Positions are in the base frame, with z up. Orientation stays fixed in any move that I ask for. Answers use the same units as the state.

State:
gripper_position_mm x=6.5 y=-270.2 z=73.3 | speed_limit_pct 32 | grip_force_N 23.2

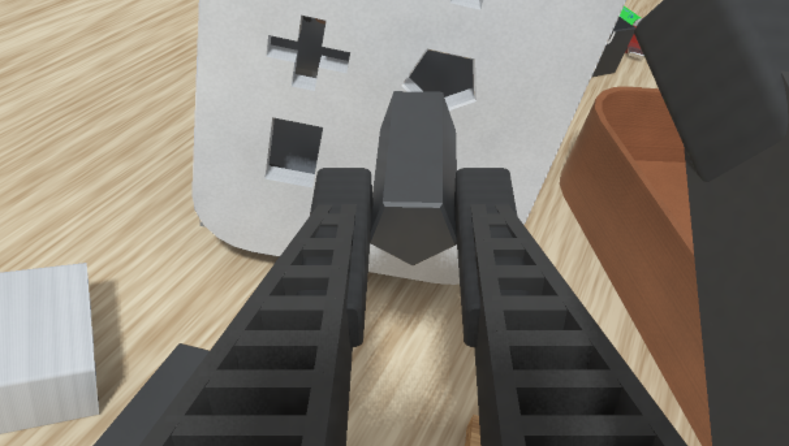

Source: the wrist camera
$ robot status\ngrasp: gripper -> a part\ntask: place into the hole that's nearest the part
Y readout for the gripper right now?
-270.2
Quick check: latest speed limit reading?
32%
